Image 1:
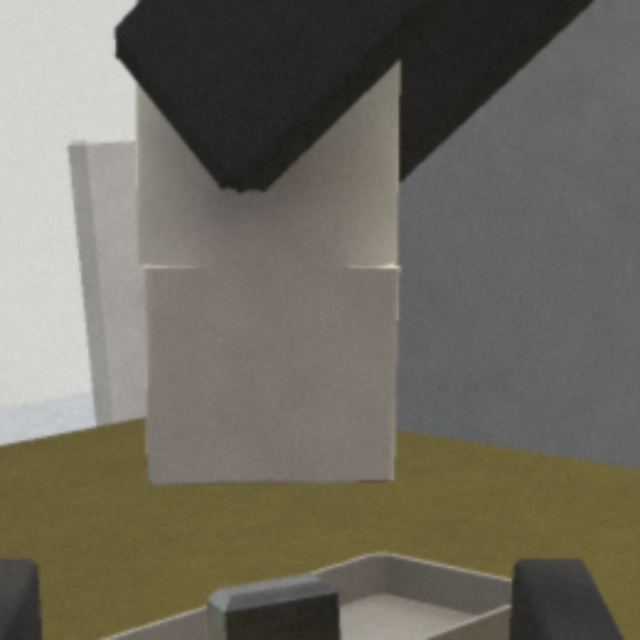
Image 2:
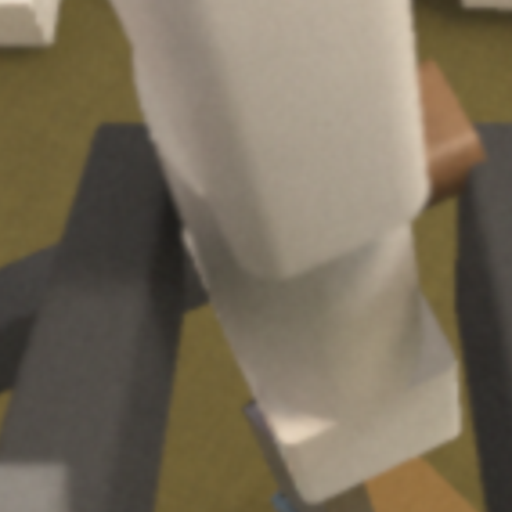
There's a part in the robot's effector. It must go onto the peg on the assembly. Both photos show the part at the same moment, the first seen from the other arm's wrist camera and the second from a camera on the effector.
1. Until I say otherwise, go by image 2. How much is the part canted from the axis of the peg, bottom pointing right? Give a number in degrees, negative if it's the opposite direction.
-1
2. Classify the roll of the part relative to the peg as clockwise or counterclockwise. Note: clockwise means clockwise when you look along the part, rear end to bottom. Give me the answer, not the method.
clockwise
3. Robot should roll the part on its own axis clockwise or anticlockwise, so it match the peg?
anticlockwise
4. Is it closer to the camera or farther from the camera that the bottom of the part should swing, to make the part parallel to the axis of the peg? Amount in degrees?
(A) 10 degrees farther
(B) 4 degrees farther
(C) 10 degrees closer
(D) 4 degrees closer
D
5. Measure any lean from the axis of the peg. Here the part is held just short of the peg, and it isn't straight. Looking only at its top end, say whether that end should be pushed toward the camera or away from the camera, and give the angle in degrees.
Away from the camera, 4°
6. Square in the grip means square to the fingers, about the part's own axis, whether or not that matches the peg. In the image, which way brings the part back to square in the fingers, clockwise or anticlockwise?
clockwise
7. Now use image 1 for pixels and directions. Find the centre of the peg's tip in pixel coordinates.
(271, 584)
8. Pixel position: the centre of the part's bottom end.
(266, 466)
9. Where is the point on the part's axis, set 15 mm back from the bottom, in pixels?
(267, 311)
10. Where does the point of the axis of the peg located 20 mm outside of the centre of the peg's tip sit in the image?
(256, 377)
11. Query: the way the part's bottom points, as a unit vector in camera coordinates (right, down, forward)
[0.00, 0.96, 0.28]
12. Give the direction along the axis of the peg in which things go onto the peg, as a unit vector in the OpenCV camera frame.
[0.07, 0.95, 0.30]
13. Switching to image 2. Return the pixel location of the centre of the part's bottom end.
(335, 368)
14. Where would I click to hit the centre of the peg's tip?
(295, 425)
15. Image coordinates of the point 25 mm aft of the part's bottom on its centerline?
(310, 271)
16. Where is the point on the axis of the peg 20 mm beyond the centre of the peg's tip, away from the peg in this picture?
(264, 348)
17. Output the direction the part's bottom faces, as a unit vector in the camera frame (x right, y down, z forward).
[0.09, 0.42, 0.90]
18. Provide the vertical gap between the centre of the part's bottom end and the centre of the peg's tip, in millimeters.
10.3
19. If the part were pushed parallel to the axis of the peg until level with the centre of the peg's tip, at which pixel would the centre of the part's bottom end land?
(348, 406)
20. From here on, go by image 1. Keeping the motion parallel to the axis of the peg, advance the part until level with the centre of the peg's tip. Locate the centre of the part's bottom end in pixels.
(273, 567)
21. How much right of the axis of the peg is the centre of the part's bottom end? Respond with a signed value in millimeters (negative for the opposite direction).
0.4
